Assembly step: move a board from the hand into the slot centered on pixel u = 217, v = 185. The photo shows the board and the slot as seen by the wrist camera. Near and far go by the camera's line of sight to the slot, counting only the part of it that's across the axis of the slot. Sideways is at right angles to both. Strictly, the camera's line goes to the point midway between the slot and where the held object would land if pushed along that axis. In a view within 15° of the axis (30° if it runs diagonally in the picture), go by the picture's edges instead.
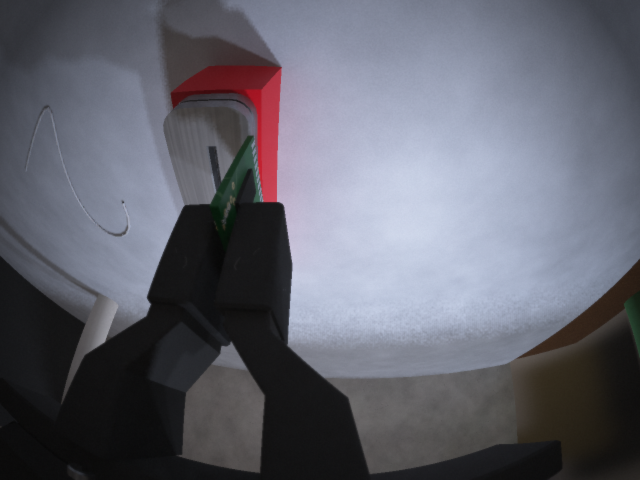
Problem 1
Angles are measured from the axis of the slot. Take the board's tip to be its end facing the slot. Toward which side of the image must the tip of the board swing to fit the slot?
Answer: Left

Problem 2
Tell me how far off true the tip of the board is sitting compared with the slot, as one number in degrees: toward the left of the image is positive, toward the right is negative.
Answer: -3.2°

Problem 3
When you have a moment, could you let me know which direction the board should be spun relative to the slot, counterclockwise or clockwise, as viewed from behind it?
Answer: Clockwise

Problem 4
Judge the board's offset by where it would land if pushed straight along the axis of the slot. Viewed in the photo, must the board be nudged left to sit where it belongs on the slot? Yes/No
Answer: Yes

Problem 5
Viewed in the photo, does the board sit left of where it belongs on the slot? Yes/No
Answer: No

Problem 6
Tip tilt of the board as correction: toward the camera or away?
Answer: As correction, the tip should be tilted 7.3° toward the camera.

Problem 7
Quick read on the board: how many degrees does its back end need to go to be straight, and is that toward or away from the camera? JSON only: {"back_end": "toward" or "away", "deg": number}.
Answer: {"back_end": "away", "deg": 7.3}

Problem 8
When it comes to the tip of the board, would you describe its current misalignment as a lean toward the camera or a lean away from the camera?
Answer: Away

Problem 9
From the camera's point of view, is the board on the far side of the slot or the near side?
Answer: The near side

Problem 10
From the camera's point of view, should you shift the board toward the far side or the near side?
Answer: The far side

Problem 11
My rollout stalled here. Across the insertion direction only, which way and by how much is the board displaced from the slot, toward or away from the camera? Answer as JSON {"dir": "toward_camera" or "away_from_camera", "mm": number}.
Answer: {"dir": "toward_camera", "mm": 14}
